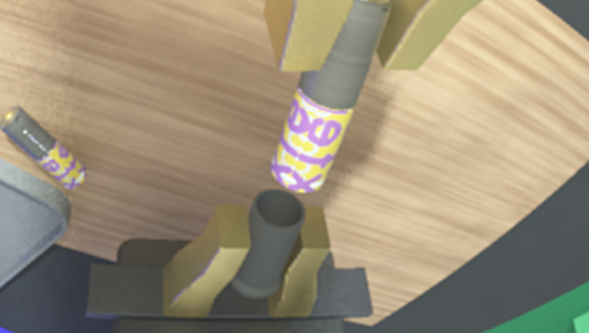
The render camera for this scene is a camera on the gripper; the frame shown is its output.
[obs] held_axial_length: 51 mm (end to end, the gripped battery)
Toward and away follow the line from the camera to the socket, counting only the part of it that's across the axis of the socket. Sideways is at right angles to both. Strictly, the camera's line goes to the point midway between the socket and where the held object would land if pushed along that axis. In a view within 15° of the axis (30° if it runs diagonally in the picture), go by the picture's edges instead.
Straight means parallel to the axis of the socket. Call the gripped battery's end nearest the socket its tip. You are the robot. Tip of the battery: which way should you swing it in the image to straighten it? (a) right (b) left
a

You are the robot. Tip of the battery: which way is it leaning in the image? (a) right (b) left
b

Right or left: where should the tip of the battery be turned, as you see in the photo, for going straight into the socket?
right

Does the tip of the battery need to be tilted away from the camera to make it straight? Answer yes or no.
yes

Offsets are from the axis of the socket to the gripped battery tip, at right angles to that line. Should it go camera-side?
No.

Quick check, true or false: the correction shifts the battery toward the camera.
False

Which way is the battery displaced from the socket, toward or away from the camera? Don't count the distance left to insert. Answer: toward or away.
toward
